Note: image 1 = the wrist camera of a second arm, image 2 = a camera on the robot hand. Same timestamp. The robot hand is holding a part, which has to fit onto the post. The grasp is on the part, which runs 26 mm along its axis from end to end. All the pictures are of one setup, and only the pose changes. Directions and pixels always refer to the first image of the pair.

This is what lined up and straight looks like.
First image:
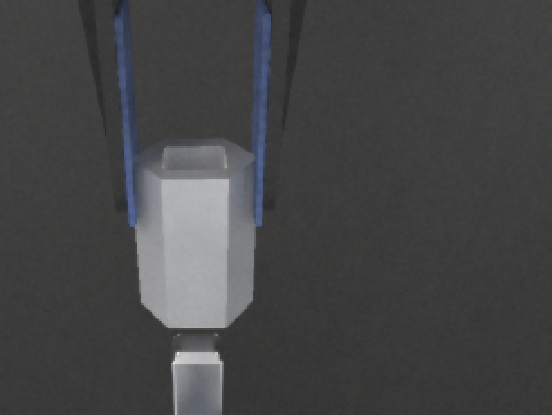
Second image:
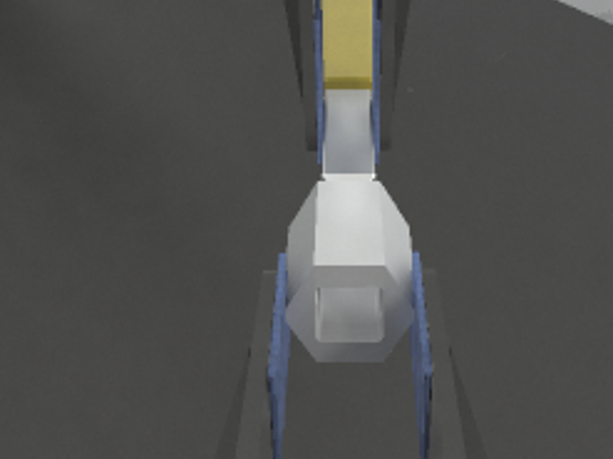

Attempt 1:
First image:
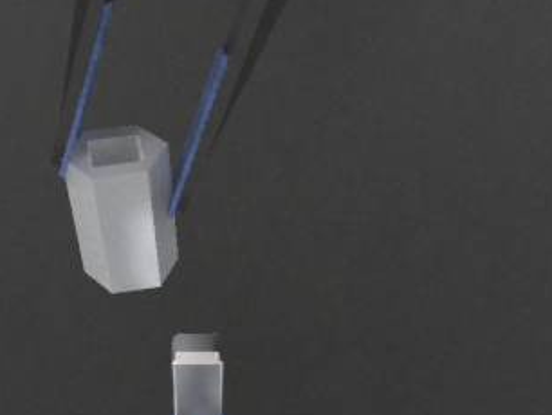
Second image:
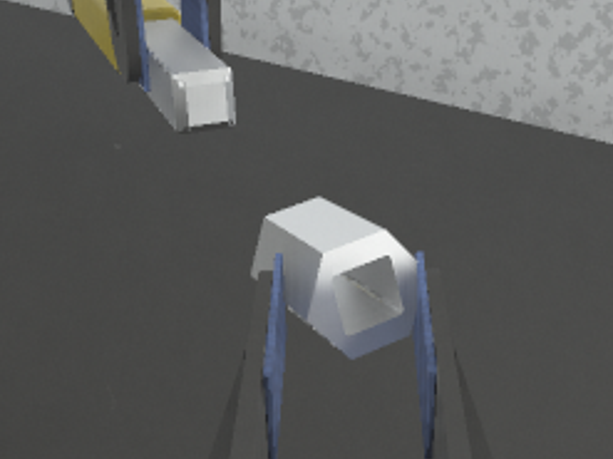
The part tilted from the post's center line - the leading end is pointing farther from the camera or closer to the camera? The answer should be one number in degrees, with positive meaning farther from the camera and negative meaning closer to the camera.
9
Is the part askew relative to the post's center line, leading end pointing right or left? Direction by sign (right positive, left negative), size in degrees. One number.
3
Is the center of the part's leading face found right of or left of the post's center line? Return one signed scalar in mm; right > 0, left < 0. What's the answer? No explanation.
-12.4
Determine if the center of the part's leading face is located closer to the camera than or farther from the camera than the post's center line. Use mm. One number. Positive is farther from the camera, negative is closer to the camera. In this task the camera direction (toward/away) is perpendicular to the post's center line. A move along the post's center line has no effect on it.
28.2
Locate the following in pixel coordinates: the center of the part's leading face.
[131, 265]

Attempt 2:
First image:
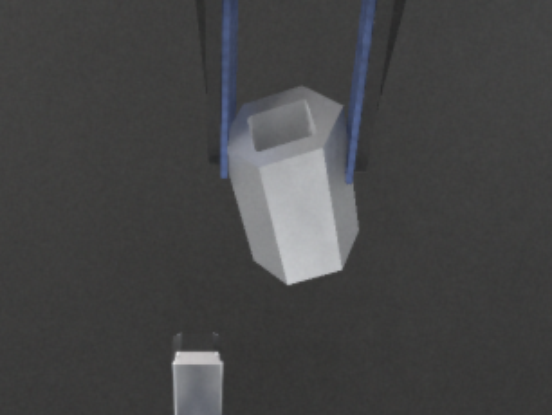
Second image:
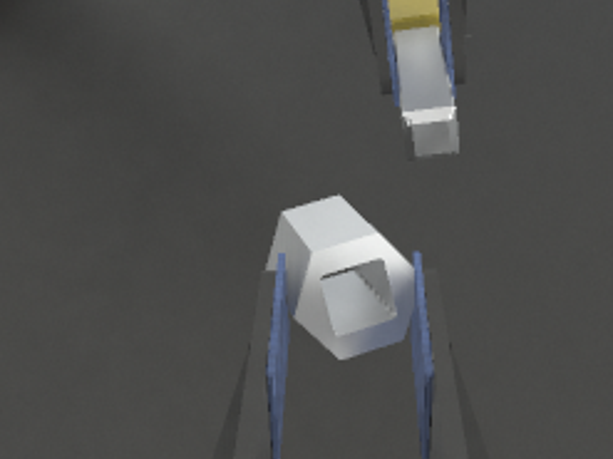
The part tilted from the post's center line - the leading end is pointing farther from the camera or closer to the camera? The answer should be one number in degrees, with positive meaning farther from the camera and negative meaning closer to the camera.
17
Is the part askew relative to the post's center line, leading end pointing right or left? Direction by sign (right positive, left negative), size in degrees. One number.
14
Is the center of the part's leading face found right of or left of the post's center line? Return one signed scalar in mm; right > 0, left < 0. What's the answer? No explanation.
19.7
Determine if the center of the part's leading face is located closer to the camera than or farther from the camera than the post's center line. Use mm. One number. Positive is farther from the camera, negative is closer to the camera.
13.2
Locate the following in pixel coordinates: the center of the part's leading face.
[306, 246]

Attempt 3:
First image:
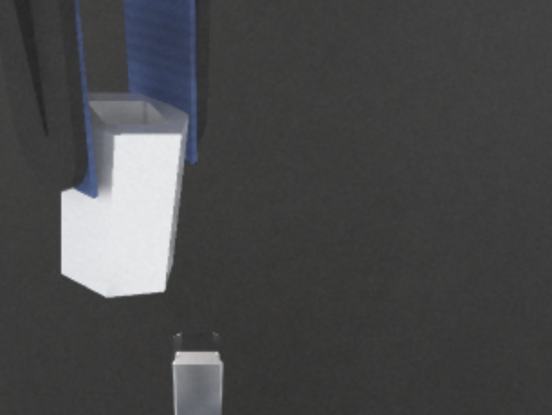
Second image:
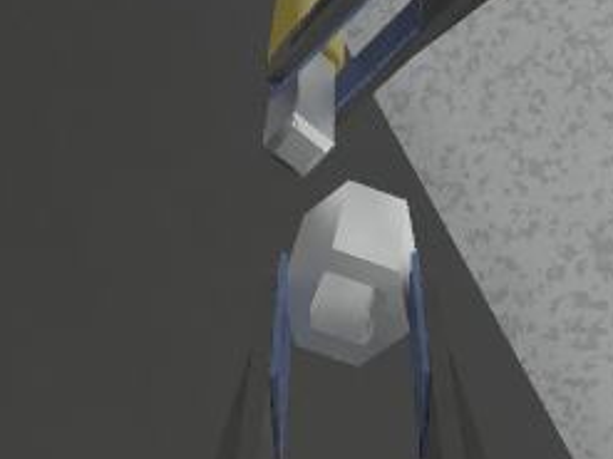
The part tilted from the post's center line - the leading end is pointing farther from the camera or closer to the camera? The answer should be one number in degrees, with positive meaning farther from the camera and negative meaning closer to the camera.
1
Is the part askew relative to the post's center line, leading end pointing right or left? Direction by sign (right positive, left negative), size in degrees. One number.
-8
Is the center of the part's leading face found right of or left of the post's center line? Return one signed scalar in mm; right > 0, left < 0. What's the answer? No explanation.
-13.5
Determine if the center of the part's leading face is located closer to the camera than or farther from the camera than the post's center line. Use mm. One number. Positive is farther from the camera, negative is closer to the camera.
-0.8
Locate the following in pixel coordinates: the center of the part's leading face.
[118, 269]

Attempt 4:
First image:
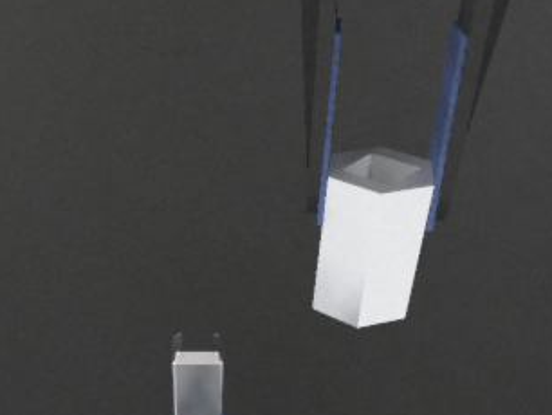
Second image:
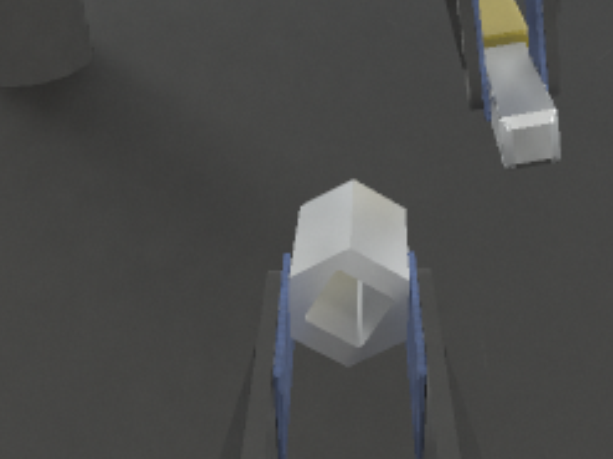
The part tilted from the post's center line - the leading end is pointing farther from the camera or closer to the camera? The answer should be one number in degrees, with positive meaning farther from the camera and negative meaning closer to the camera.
2
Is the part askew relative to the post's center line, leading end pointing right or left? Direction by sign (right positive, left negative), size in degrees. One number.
-1
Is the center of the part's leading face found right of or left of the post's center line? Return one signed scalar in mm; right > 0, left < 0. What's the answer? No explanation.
30.3
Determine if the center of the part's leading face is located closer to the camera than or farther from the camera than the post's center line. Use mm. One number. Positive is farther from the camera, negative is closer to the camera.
13.5
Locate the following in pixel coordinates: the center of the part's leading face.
[358, 300]

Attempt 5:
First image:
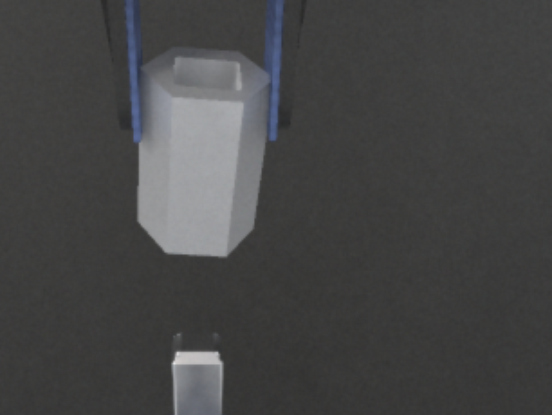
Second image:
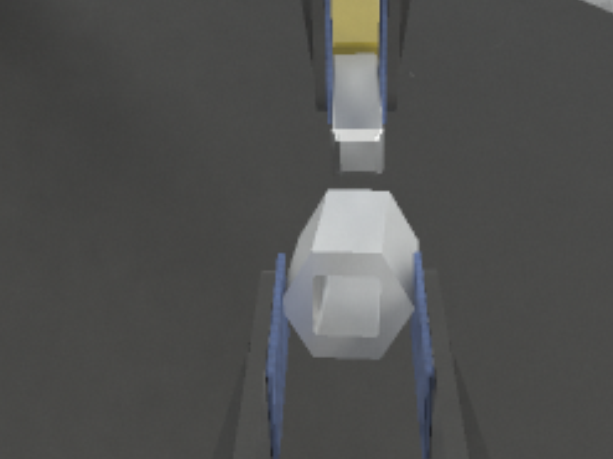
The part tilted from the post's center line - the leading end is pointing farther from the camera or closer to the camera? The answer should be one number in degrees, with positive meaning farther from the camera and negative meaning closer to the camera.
8
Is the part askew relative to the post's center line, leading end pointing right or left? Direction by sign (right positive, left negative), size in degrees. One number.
-5
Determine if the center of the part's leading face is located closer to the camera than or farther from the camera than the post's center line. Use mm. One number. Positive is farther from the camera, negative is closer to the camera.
5.1
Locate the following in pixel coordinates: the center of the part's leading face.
[195, 227]
